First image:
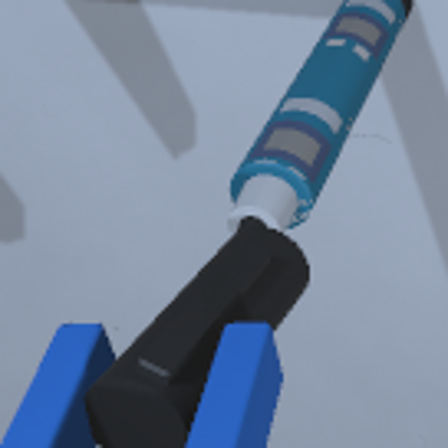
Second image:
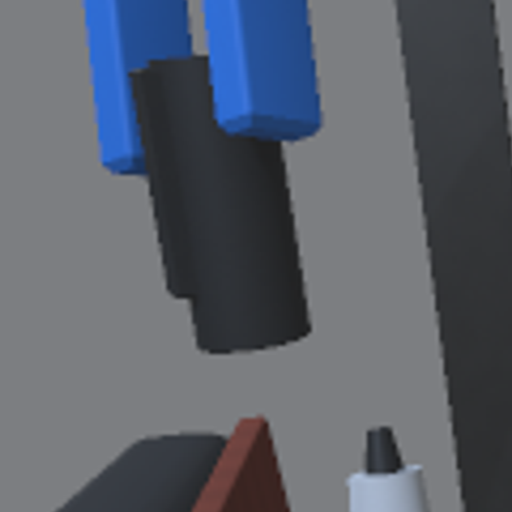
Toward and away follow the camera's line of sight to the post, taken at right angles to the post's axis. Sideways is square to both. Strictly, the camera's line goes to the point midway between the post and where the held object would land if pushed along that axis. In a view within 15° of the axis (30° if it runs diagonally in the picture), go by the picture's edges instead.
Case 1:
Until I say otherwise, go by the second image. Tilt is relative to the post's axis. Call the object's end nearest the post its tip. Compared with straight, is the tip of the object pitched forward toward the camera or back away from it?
The tip is pitched back away from the camera.

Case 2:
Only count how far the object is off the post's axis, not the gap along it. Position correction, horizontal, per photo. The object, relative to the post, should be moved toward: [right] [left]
Right

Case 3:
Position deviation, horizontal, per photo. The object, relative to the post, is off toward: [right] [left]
Left
